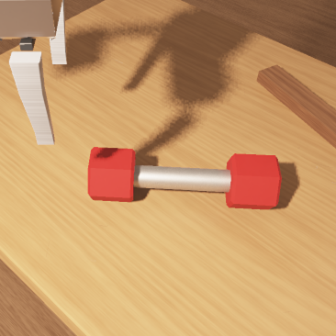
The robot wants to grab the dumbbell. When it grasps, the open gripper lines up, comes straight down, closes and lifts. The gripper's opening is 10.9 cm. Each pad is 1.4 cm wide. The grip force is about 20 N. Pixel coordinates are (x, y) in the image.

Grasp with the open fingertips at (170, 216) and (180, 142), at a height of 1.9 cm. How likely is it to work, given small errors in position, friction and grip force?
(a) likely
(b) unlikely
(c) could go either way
c
